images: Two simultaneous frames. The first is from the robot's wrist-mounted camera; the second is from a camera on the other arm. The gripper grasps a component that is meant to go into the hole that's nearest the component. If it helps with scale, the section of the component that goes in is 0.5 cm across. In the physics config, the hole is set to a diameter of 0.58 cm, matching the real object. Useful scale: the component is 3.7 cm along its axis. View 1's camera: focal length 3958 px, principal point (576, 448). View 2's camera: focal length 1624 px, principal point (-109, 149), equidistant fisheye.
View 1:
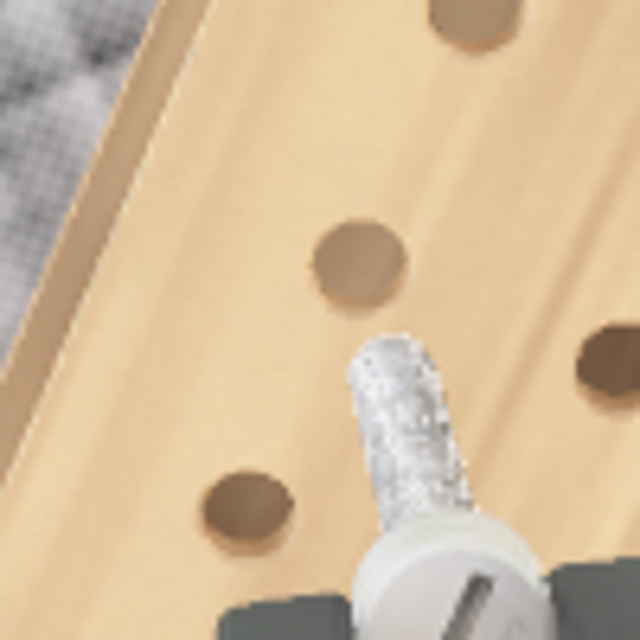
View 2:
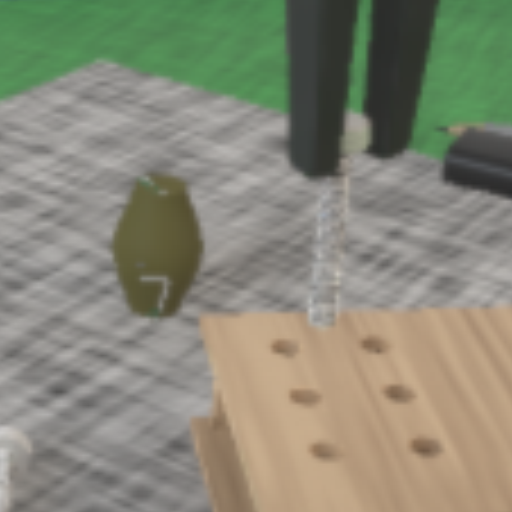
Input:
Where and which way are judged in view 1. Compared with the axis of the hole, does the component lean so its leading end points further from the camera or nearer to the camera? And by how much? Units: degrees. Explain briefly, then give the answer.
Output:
If it were straight, the component would be seen about 22° from end-on
It's seen about 20° from end-on
Its tail end leans 22 - 20 = 2° nearer to the camera, so its leading end points further from the camera
Final answer: 2° further
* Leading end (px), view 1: (392, 373)
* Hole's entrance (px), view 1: (361, 268)
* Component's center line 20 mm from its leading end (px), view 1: (425, 505)
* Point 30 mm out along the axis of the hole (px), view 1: (397, 464)
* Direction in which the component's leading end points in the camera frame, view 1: [-0.13, -0.36, 0.93]
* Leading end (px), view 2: (321, 322)
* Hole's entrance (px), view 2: (305, 395)
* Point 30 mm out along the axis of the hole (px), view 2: (323, 240)
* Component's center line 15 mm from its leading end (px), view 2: (330, 241)
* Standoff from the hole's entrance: 14.8 mm
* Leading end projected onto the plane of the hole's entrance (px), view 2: (312, 396)
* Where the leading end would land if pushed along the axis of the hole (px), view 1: (374, 282)
